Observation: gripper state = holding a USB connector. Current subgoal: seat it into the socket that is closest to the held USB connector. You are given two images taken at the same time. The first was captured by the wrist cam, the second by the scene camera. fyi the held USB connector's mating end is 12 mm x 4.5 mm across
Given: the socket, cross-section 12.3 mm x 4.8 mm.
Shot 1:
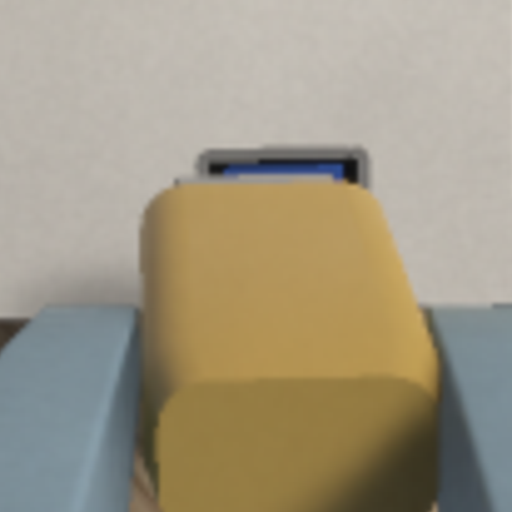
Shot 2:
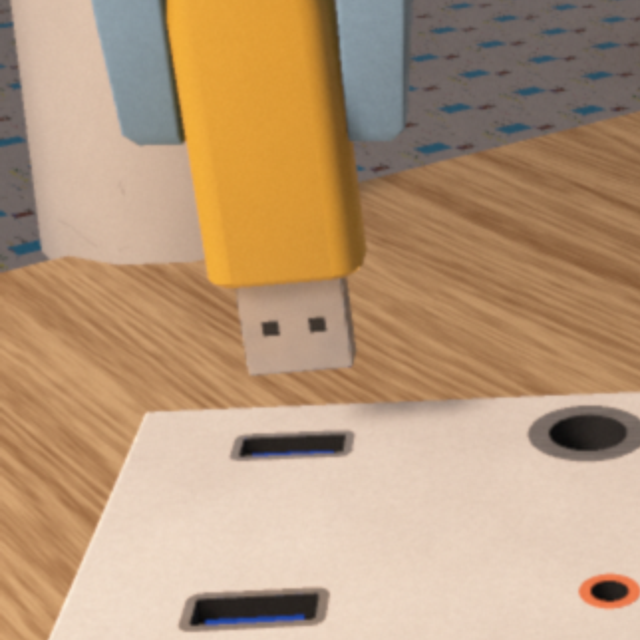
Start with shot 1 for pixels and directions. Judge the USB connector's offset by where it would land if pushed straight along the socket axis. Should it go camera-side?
No.

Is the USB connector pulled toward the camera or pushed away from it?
pulled

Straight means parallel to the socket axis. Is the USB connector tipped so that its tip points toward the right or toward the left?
Its tip points toward the left.

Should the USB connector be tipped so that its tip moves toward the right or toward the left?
Its tip should move toward the right.

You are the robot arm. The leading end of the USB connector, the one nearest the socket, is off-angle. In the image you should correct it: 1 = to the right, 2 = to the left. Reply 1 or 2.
1

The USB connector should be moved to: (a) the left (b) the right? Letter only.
b

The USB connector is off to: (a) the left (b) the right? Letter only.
a

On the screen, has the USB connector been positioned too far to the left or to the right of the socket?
It has been positioned too far to the left.
